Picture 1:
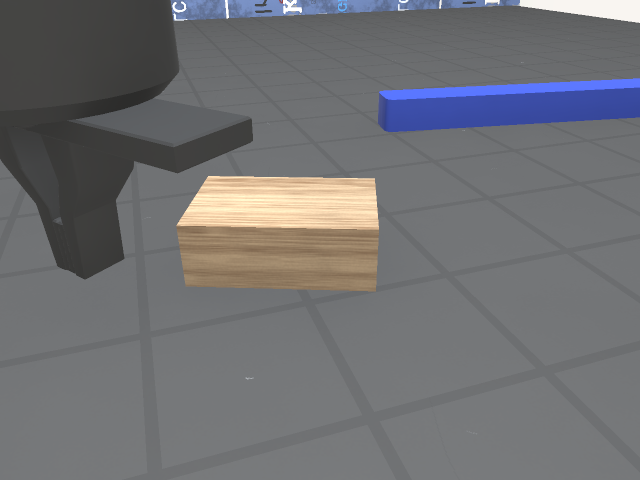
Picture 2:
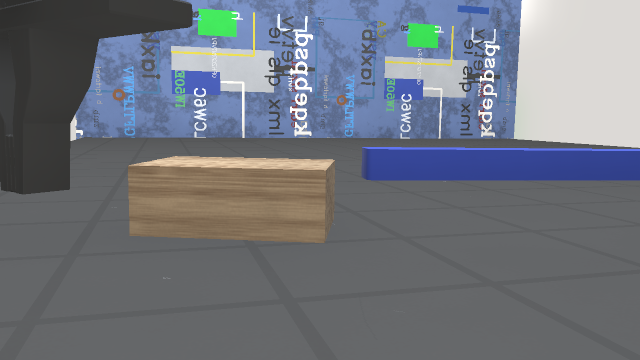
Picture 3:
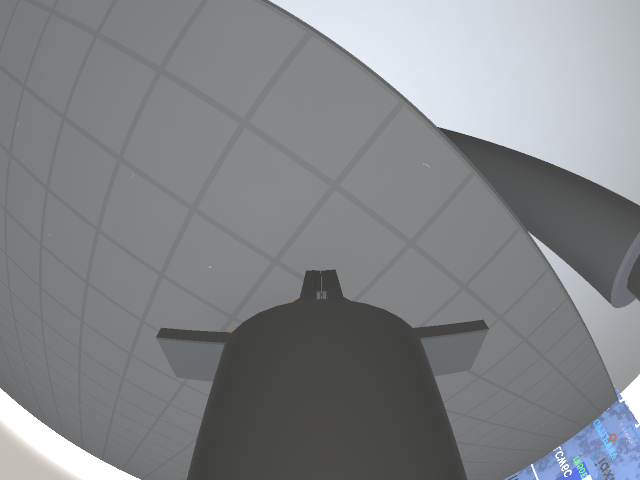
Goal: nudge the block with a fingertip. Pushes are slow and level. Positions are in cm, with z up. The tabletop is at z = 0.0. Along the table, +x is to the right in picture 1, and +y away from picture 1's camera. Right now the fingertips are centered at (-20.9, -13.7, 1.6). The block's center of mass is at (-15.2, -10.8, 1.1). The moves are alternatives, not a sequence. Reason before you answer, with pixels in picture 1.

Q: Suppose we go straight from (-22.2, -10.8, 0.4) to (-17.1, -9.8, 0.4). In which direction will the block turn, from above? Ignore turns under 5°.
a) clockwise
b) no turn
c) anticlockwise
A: Center of mass: (285, 229)
Path: (92, 249) to (239, 234)
Looking along the push, its line passes 1.3 cm left of the center of mass.
Pushing on the left turns it clockwise.
Answer: a

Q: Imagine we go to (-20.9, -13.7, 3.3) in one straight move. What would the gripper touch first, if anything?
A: Path of the gripper's tip: (91, 262) to (78, 209)
Height above the table: 1.6 cm to 3.3 cm
Nothing is in the way.
Answer: Nothing

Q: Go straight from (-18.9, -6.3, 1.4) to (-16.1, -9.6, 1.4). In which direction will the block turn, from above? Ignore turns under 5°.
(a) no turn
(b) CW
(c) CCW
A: Center of mass: (285, 229)
Path: (205, 176) to (265, 208)
Looking along the push, its line passes 0.2 cm left of the center of mass.
The fingertip meets that side 44° from head-on, so it slides along it, and the force ends up right of the center of mass.
That turns it counterclockwise.
Answer: c

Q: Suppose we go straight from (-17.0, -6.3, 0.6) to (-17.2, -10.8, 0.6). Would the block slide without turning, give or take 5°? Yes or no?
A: Center of mass: (285, 229)
Path: (251, 192) to (230, 244)
Looking along the push, its line passes 2.0 cm right of the center of mass.
Pushing on the right turns it counterclockwise.
Answer: No

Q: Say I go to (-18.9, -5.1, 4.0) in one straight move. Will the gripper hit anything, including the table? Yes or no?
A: Path of the gripper's tip: (91, 262) to (203, 107)
Height above the table: 1.6 cm to 4.0 cm
Nothing is in the way.
Answer: No

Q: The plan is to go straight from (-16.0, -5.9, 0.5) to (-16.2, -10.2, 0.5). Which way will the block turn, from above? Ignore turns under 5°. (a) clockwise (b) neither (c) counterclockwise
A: Center of mass: (285, 229)
Path: (275, 192) to (260, 238)
Looking along the push, its line passes 1.0 cm right of the center of mass.
Pushing on the right turns it counterclockwise.
Answer: c

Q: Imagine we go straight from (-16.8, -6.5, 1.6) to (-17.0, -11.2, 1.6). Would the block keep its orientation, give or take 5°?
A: Center of mass: (285, 229)
Path: (255, 172) to (232, 224)
Looking along the push, its line passes 1.8 cm right of the center of mass.
Pushing on the right turns it counterclockwise.
Answer: No.

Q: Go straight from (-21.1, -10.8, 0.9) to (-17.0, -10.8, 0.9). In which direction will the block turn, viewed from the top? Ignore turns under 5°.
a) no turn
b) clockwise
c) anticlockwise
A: Center of mass: (285, 229)
Path: (122, 236) to (237, 234)
The line of the push goes through the center of mass.
That leaves almost no lever to turn it.
Answer: a
